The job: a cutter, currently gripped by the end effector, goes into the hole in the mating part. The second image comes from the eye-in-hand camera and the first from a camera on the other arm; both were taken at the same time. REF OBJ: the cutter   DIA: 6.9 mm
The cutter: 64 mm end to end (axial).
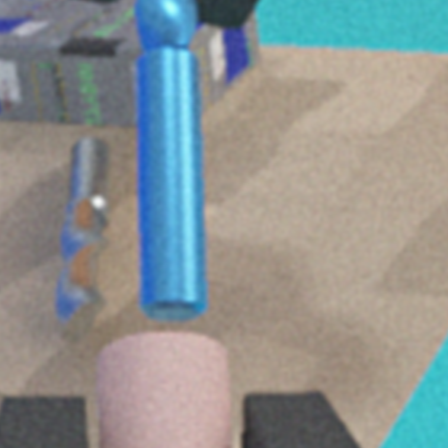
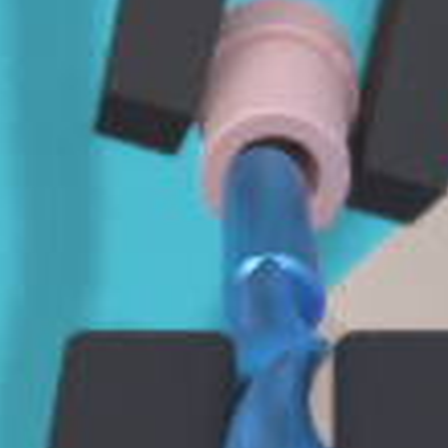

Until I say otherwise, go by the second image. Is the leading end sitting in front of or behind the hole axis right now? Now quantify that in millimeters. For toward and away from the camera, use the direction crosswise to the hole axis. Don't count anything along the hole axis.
1.2 mm in front
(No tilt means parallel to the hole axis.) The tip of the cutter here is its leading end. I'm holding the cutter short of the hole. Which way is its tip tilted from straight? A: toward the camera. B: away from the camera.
B
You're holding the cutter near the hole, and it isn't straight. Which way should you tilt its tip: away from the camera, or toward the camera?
toward
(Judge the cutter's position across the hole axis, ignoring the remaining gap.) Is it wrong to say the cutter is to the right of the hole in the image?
Yes
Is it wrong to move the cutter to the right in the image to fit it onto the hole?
No
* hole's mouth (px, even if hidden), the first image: (162, 354)
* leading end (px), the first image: (173, 315)
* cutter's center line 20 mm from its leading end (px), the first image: (169, 130)
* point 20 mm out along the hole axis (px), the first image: (154, 178)
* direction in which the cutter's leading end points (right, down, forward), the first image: [0.00, 0.93, -0.38]
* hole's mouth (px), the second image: (274, 179)
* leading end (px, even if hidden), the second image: (263, 185)
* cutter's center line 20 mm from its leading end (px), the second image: (270, 264)
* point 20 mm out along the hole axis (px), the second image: (273, 290)
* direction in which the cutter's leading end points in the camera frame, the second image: [-0.04, -0.34, 0.94]
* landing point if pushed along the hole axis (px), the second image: (263, 166)
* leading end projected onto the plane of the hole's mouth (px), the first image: (175, 351)
